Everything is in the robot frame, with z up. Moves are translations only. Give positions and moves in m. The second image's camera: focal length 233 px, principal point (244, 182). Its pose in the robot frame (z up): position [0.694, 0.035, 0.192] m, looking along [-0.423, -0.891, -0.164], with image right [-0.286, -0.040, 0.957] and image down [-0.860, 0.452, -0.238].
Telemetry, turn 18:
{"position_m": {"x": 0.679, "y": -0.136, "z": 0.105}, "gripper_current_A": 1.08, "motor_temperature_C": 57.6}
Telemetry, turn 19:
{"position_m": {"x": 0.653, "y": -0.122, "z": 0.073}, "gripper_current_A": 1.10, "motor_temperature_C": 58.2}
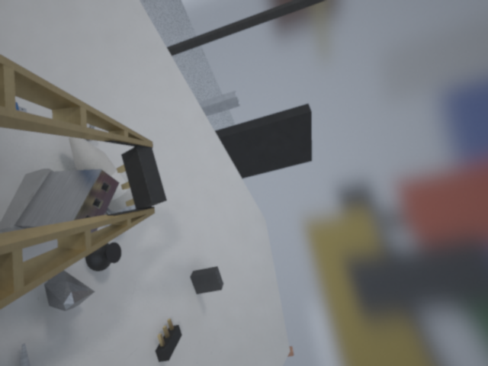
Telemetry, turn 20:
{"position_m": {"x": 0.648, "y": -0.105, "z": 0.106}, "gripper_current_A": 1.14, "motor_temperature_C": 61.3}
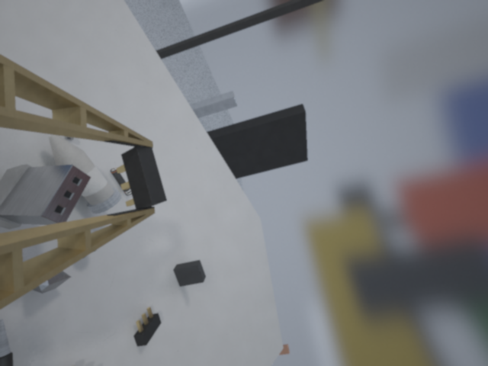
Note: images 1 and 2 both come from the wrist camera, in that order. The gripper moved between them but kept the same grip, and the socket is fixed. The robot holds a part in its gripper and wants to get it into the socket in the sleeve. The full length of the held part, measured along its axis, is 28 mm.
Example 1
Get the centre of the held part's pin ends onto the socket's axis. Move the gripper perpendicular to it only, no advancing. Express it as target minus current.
{"x": -0.002, "y": 0.006, "z": -0.002}
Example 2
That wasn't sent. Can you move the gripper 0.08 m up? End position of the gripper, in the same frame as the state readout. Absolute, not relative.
{"x": 0.648, "y": -0.105, "z": 0.186}
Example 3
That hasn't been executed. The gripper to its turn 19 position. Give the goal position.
{"x": 0.653, "y": -0.122, "z": 0.073}
